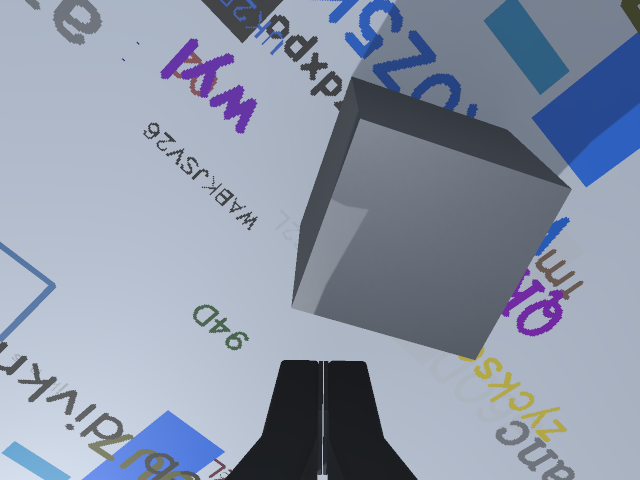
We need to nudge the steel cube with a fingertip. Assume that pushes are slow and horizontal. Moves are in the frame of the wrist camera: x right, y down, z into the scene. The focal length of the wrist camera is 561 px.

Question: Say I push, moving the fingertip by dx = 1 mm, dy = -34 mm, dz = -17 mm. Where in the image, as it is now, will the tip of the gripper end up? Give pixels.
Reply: (326, 240)

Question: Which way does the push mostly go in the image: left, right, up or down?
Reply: up

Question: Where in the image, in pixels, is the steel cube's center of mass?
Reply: (409, 210)

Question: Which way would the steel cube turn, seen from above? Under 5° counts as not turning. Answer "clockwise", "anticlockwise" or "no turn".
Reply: clockwise

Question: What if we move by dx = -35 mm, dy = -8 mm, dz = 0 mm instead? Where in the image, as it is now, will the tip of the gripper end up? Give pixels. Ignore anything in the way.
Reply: (168, 357)

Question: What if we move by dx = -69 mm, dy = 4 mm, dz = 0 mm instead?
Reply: (15, 409)
